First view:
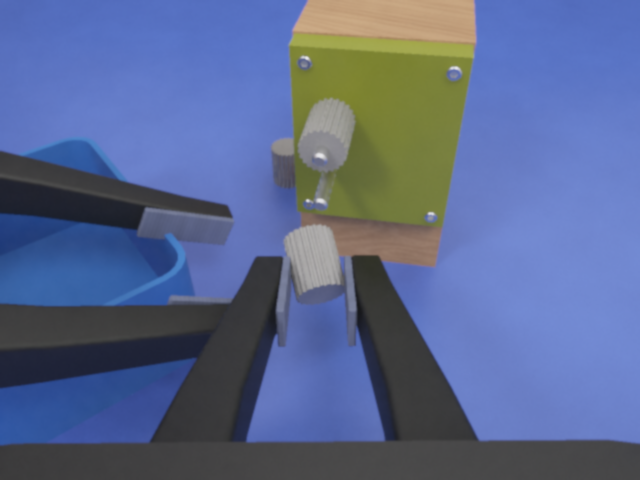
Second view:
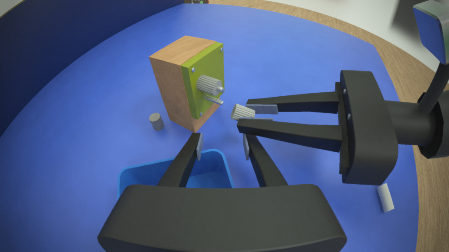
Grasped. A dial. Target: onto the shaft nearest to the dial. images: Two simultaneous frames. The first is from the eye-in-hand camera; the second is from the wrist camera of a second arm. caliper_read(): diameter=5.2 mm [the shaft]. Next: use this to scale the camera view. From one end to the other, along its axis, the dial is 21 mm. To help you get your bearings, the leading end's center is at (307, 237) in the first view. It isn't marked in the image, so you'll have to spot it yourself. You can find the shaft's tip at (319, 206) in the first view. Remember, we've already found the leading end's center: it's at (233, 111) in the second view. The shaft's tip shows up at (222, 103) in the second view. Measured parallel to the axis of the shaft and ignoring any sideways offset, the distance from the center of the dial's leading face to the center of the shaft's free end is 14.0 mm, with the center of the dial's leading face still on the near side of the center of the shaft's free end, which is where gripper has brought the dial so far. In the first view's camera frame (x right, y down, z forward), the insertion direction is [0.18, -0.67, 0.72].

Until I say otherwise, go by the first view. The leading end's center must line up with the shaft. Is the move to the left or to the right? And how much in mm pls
right, 1.0 mm
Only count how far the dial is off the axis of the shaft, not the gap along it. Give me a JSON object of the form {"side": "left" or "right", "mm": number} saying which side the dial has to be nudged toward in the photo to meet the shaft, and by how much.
{"side": "right", "mm": 1.0}
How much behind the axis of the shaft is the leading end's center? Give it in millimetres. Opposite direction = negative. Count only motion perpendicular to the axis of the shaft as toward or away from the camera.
+2.8
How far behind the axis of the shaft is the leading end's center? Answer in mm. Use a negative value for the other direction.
+2.8
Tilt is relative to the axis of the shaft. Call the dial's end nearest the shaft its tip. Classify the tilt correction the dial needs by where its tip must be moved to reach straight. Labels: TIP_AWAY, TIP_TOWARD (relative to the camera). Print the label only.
TIP_AWAY
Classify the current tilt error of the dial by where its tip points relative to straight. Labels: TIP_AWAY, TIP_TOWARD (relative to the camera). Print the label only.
TIP_TOWARD
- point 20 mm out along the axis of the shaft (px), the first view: (309, 244)
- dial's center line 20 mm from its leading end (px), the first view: (321, 290)
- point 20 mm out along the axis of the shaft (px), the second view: (239, 110)
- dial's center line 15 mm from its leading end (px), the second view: (246, 115)
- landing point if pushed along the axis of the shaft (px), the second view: (222, 106)
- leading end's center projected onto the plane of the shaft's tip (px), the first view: (315, 210)
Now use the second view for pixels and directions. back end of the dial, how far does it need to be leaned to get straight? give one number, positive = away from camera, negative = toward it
-31°
